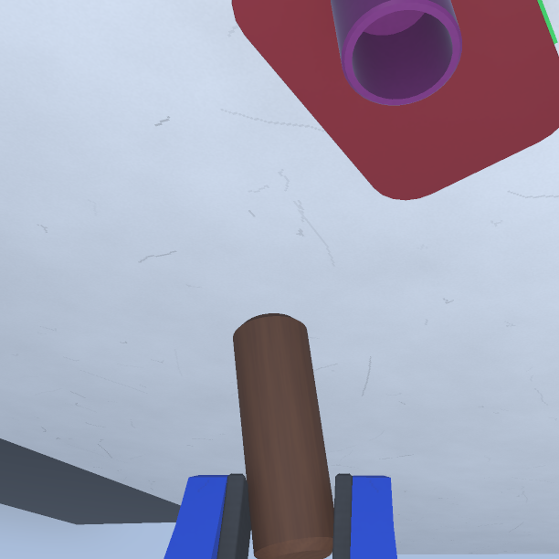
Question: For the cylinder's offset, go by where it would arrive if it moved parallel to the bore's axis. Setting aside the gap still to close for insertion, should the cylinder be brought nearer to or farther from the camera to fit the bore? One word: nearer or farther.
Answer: nearer

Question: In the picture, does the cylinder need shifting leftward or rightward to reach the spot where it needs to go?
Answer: It needs shifting rightward.

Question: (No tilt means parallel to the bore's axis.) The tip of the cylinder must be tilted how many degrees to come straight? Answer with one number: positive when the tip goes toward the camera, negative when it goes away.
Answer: -4°

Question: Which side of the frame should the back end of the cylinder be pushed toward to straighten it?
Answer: Left

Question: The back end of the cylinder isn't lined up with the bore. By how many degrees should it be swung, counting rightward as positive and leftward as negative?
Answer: -2°
